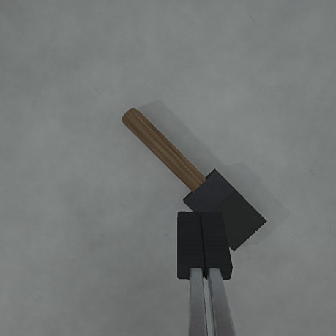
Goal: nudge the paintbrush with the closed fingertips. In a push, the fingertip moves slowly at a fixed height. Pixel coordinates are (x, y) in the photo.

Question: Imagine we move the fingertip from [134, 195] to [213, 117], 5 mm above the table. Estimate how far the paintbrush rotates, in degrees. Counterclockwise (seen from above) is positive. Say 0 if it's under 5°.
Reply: -45
